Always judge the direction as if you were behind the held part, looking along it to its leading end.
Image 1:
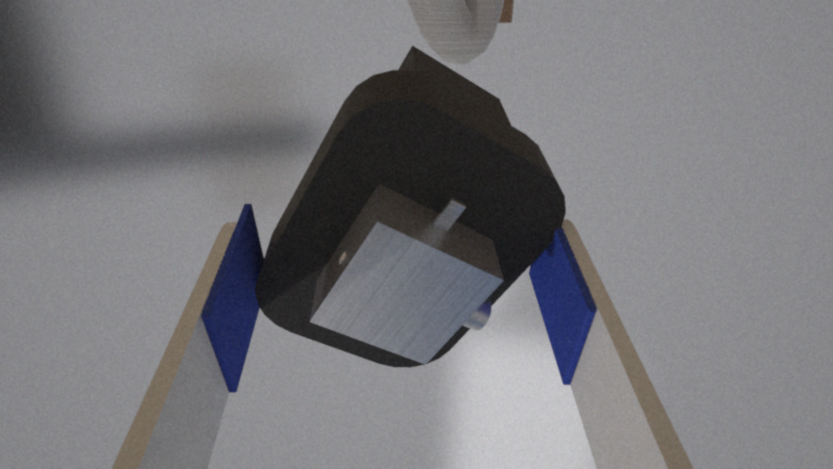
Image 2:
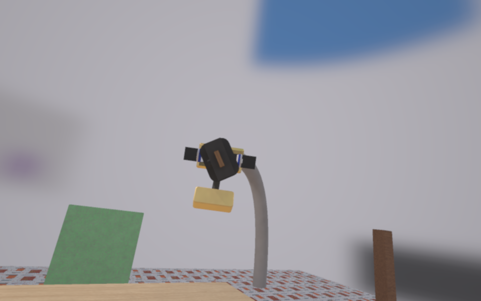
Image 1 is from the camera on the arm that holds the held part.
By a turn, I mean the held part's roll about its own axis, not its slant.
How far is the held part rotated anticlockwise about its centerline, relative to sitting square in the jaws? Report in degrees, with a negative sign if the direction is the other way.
-30
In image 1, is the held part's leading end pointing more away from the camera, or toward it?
away
